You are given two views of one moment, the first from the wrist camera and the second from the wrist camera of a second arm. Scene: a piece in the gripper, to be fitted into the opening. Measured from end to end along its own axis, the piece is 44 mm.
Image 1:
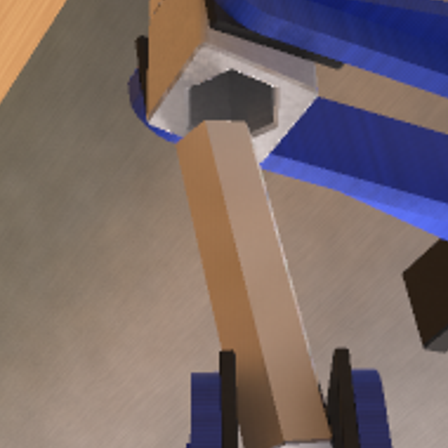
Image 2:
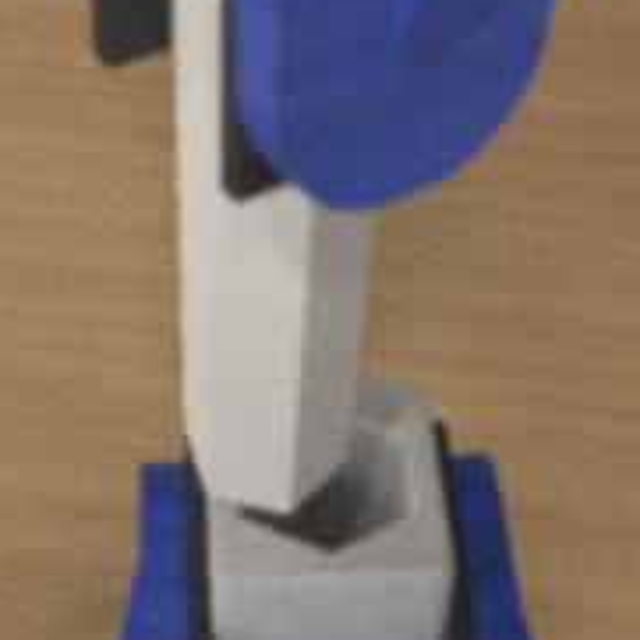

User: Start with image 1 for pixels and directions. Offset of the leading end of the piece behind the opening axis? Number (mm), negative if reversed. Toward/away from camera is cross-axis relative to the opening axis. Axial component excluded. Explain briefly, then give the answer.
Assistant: Image 1: leading end at [215, 143], opening at [231, 109]
Image 2: leading end at [264, 446], opening at [324, 474]
Let g be the gap along the axis, d the offset away from image 1's camera, and s the offset to the right in image 1
s ≈ -2.2 mm
In image 1 it looks 4.2 mm out along the axis: 0.69 g + 0.73 d + 0.01 s = 4.2
In image 2 it looks 1.6 mm out along the axis: 0.66 g - 0.46 d - 0.59 s = 1.6
Solving: g = 2.7 mm, d = 3.2 mm
=> 3.2
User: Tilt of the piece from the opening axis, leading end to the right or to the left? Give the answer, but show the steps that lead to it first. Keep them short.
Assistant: Leading end at [215, 143]
30 mm back along its center line: [266, 349]
If it were straight, that would be at [220, 339]
The difference has a component of 46.2 px to the right
At about 9.07 px/mm, that's 46.2 / 9.07 = 5.1 mm
Its rear end leans asin(5.1 / 30) = 10° that way, so its leading end points to the left
=> Left
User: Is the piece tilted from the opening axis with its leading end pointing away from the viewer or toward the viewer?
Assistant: Toward
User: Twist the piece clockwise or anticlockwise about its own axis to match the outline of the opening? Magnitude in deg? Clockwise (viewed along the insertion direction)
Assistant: 14° clockwise
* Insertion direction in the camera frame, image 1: [-0.03, -0.78, 0.63]
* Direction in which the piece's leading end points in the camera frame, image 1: [-0.20, -0.82, 0.54]
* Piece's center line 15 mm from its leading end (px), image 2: [270, 311]
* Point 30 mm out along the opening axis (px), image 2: [344, 102]
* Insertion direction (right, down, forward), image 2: [0.00, 0.73, 0.68]
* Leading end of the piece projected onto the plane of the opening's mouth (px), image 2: [264, 473]
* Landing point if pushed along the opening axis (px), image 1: [214, 128]
